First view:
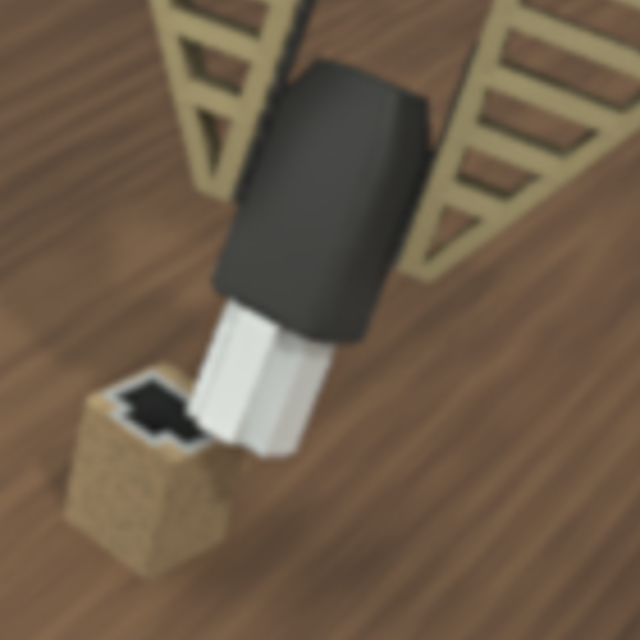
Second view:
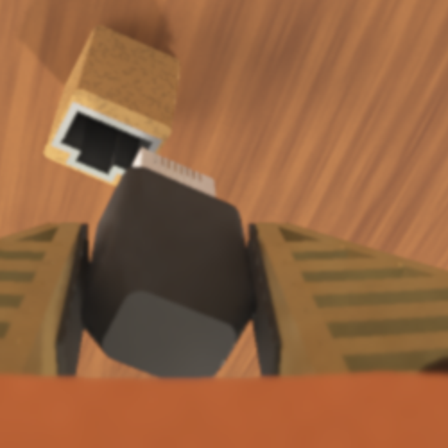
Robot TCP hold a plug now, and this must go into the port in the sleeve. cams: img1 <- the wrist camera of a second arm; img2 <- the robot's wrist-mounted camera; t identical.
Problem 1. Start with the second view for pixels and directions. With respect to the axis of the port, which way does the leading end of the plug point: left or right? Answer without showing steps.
Left
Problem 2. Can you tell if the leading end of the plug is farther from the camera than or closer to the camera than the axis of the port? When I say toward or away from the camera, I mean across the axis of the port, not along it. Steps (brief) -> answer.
The second view: leading end at [168, 181], port at [106, 142]
The first view: leading end at [239, 434], port at [169, 411]
Let g be the gap along the axis, d the offset away from the second view's camera, and s the offset to the right in the second view
s ≈ 10.1 mm
In the second view it looks 3.6 mm out along the axis: 0.65 g + 0.76 d - 0.05 s = 3.6
In the first view it looks -0.9 mm out along the axis: 0.83 g - 0.52 d - 0.19 s = -0.9
Solving: g = 3.0 mm, d = 2.8 mm
Final answer: Farther
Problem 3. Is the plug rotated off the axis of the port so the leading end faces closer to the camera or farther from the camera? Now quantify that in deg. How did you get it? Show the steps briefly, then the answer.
If it were straight, the plug would be seen about 42° from end-on
It's seen about 22° from end-on
Its tail end leans 42 - 22 = 20° closer to the camera, so its leading end points farther from the camera
Final answer: Farther, 20°
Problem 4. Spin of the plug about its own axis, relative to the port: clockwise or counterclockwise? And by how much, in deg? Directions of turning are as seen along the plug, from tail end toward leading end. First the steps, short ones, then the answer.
Across its leading end, its midline runs from [132, 166] to [203, 197]
Matched to the port, that would run from [132, 165] to [203, 197]
So it's rolled about 1° counterclockwise
Final answer: Counterclockwise, 1°
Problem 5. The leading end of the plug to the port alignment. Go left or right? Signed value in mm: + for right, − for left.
-10.1
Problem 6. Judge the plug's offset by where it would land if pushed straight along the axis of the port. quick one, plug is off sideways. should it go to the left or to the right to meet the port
to the left
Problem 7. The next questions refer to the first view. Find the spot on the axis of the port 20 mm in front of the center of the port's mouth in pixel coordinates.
[199, 269]
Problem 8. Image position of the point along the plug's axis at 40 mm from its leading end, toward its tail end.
[360, 113]
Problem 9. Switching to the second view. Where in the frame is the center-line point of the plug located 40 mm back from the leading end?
[168, 320]
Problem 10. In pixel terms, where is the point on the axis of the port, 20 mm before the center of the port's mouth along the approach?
[83, 238]
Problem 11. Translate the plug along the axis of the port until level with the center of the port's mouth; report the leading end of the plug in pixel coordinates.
[170, 168]
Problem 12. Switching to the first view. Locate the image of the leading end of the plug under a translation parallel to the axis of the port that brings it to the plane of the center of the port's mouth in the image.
[234, 454]
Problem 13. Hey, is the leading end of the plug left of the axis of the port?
No
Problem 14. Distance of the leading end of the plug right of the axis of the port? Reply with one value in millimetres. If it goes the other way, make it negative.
8.7
